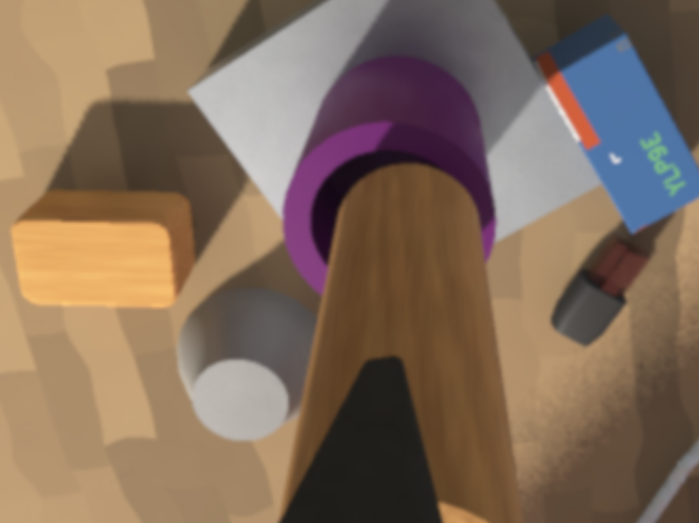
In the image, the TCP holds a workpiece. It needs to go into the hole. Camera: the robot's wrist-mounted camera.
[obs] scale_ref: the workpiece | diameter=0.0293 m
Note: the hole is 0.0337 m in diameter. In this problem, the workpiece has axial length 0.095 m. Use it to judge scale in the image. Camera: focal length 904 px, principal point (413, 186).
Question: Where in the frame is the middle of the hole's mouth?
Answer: (389, 224)

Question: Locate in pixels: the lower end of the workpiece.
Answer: (408, 230)

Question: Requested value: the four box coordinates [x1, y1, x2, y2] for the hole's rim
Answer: [310, 150, 467, 294]

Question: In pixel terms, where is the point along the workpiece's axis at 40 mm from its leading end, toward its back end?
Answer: (406, 334)

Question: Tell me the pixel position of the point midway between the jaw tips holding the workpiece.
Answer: (409, 486)

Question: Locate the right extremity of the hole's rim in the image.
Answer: (468, 230)

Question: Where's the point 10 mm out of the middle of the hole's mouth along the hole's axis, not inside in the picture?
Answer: (387, 244)

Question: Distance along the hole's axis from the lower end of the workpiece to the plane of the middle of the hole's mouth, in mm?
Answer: 6 mm

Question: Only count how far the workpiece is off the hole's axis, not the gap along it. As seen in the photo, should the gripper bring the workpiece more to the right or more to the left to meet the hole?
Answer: It should bring it more to the left.

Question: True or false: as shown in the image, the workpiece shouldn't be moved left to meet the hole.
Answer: False

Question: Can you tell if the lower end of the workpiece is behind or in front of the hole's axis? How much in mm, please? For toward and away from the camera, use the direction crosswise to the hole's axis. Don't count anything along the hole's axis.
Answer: in front, 2 mm

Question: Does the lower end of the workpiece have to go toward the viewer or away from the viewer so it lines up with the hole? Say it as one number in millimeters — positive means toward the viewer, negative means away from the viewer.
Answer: -2
